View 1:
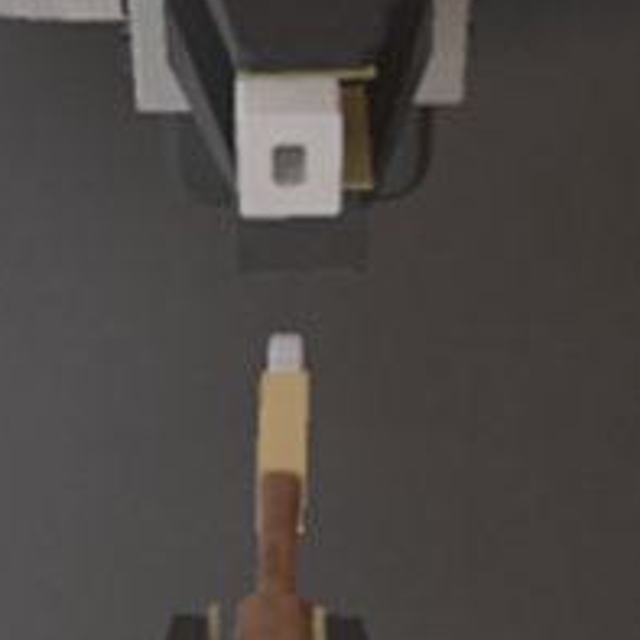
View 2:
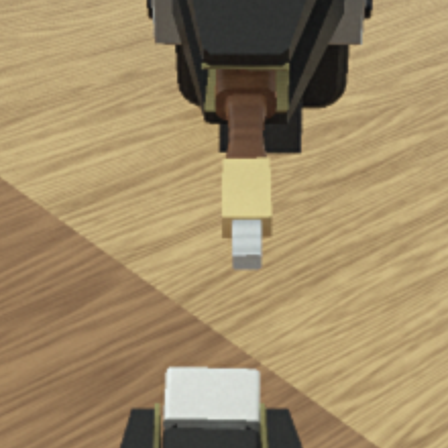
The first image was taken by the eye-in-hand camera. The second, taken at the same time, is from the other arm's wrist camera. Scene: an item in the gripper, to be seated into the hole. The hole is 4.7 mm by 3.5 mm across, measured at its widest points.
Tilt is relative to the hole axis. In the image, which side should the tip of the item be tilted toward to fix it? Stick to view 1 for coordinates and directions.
Left
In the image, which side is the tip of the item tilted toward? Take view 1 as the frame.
Right
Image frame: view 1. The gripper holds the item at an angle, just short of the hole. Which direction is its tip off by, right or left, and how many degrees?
Right, 2 degrees
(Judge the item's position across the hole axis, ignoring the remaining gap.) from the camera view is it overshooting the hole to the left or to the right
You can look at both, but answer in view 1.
to the left
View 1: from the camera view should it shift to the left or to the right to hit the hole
to the right
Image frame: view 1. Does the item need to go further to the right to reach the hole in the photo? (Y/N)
Y
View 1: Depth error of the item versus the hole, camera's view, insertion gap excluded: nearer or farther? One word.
farther
